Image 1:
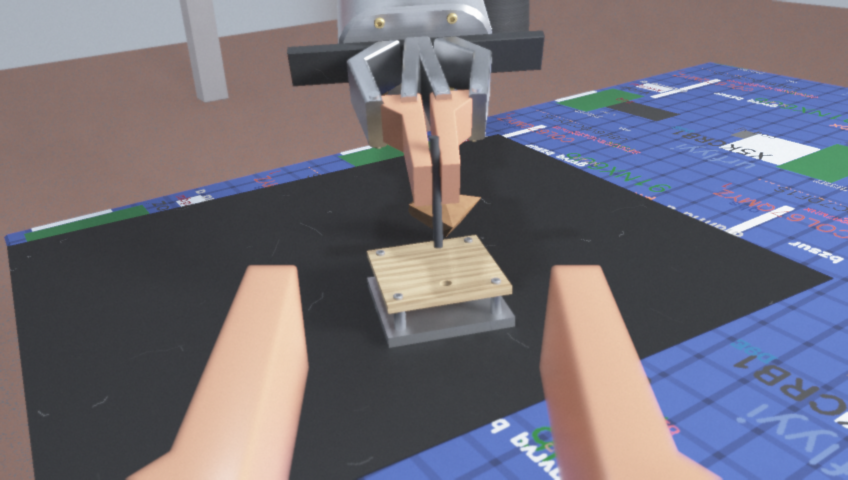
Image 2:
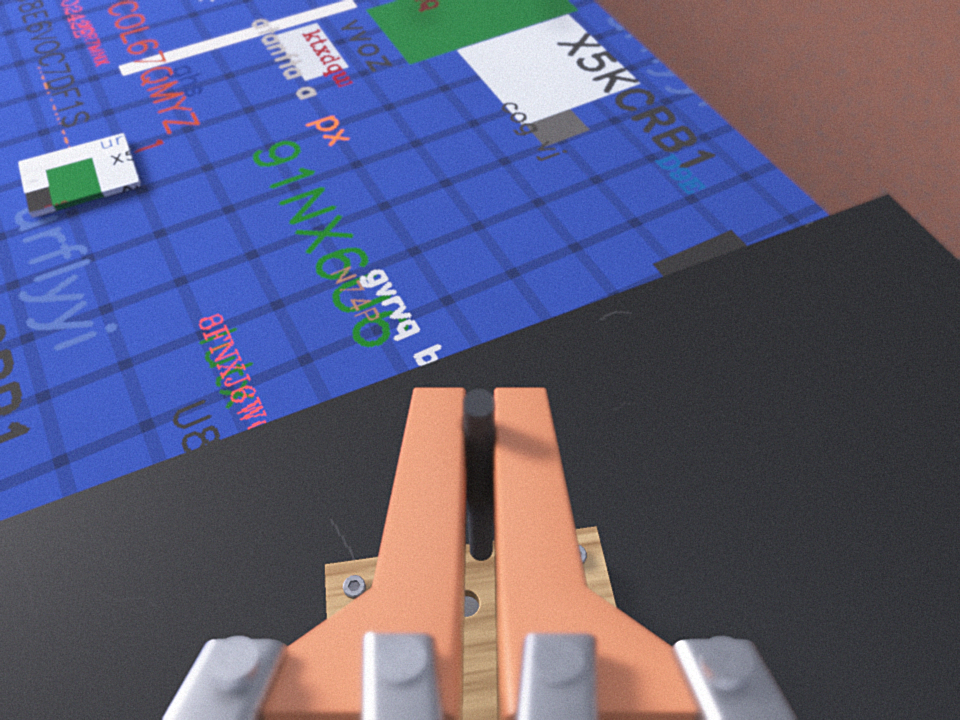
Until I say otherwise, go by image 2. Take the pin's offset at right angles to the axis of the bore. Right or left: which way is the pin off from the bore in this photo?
It's off to the right.
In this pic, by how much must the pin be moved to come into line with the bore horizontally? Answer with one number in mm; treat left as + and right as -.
+3 mm
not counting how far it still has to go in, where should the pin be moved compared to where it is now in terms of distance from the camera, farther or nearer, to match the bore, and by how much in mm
nearer, 3 mm
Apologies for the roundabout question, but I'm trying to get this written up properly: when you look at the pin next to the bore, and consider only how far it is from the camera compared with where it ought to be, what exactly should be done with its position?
Move it closer to the camera
